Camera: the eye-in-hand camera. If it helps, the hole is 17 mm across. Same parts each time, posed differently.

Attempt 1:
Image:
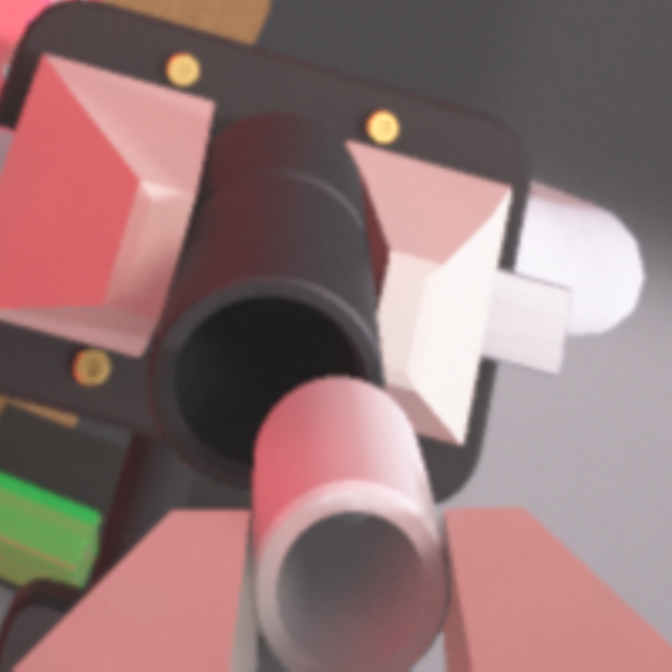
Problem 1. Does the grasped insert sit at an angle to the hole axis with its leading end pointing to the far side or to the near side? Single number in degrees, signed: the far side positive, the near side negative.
12
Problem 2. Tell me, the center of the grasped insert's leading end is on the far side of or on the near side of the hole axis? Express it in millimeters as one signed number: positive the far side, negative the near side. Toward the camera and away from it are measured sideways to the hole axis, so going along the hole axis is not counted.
4.7

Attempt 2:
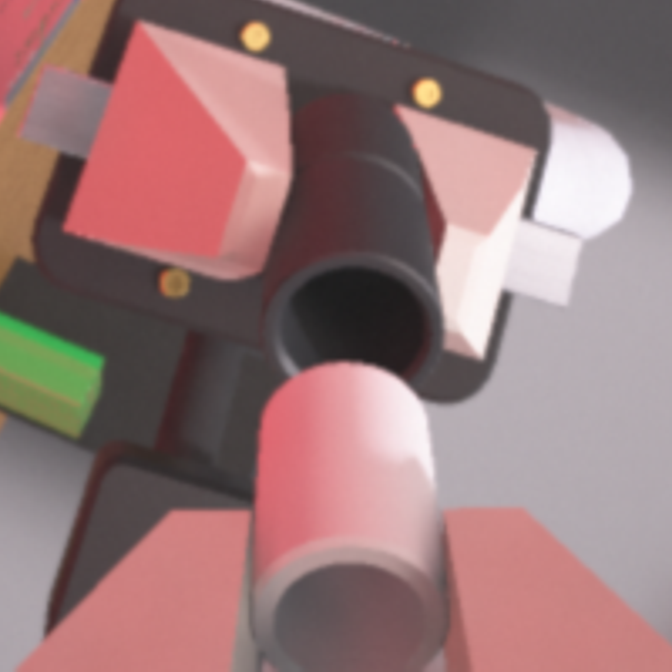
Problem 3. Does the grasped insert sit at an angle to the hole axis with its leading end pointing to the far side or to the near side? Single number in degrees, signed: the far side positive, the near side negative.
0
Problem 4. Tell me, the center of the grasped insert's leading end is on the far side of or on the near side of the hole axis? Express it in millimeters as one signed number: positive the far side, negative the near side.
-11.8

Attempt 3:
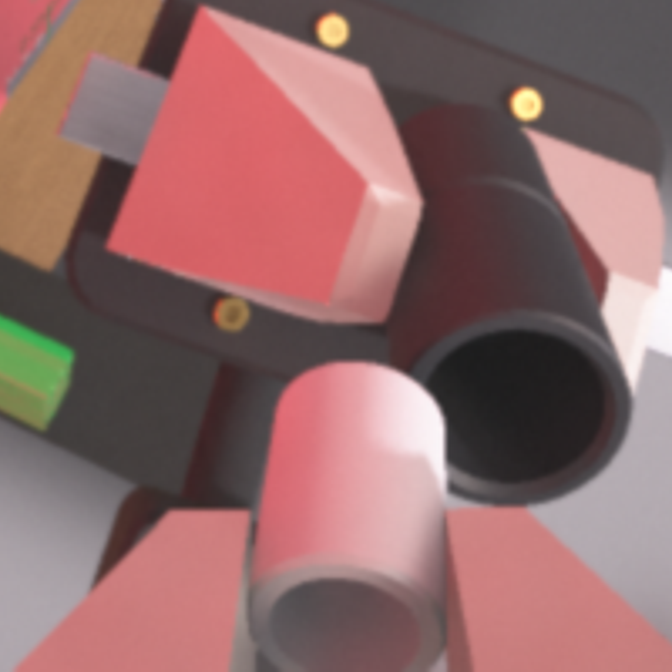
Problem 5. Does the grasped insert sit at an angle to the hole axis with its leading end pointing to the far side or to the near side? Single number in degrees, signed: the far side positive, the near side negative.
-5
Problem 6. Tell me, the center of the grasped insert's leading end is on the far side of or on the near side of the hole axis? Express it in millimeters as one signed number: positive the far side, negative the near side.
-4.3

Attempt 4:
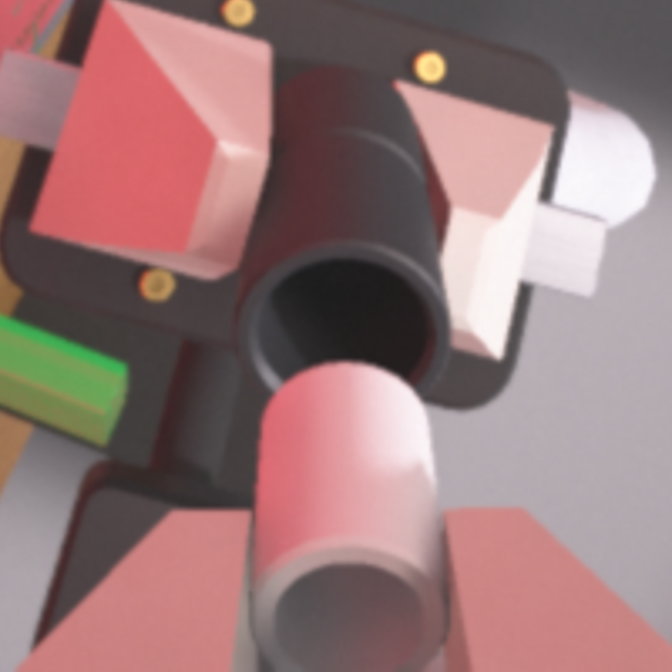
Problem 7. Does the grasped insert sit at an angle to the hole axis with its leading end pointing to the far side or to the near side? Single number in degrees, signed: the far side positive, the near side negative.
0
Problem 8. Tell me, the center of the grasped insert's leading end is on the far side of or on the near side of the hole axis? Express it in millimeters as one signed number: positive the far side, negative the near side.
0.0

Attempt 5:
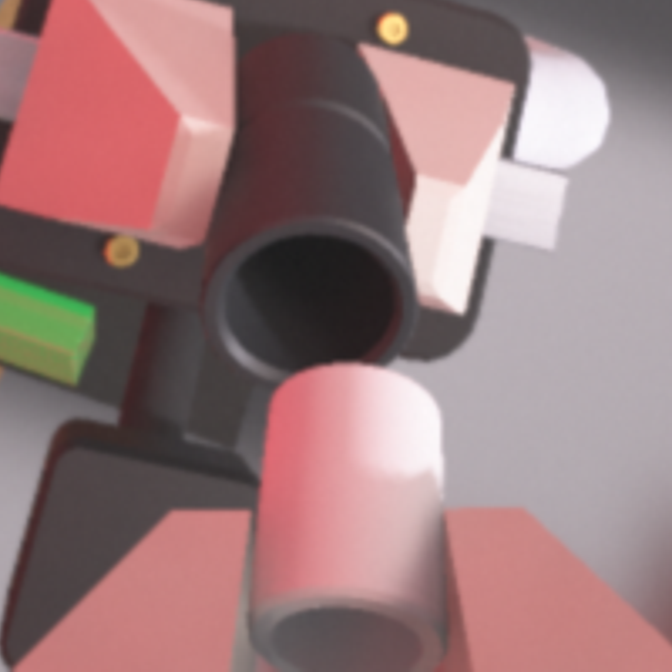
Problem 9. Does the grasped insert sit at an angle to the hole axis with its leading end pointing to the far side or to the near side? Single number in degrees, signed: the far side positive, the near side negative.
-11
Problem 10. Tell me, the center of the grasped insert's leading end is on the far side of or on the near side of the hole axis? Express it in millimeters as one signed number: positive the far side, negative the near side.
-0.5

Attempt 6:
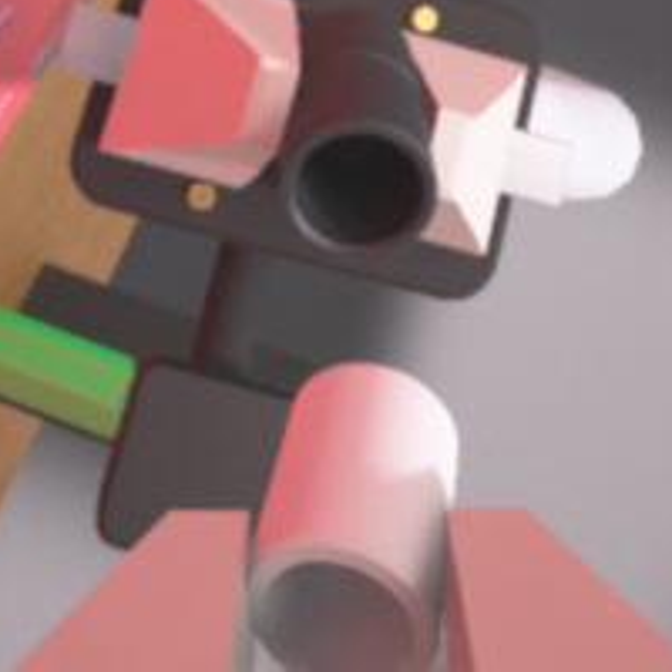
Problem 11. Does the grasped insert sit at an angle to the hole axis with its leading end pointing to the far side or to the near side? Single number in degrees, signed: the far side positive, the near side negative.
0
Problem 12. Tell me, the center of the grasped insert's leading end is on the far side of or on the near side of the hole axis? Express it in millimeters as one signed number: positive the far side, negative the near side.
-5.7

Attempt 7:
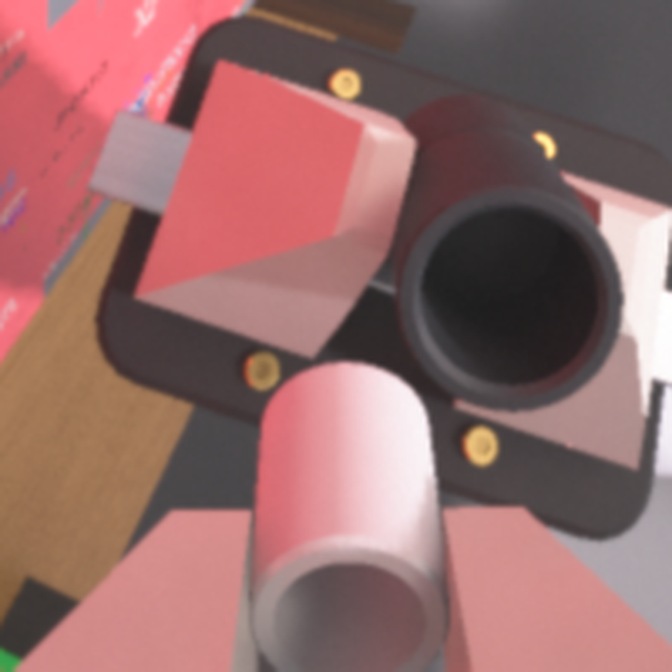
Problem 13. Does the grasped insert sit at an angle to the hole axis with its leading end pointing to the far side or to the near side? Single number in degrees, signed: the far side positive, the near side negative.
-15
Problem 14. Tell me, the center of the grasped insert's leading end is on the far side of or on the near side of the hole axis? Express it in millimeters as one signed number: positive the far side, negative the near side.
5.6

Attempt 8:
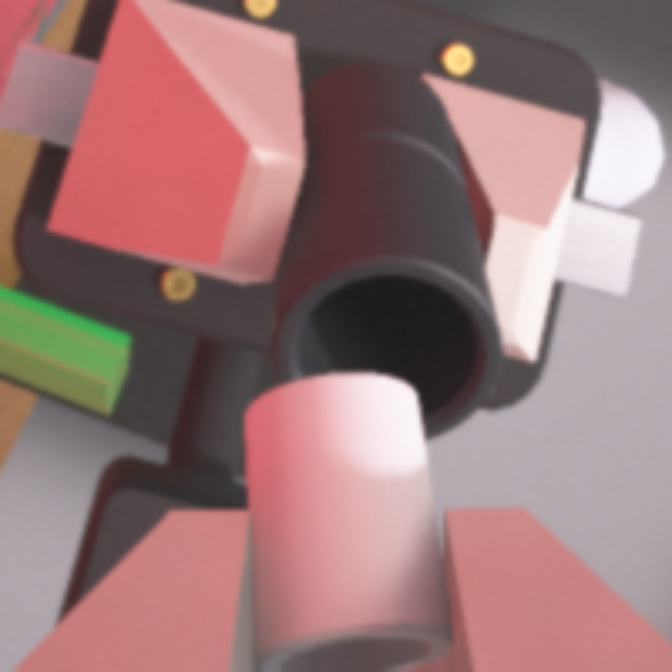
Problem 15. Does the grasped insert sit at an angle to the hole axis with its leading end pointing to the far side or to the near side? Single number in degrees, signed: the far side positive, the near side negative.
-25
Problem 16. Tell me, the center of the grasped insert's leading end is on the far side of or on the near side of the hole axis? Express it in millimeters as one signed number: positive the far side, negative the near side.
-2.9
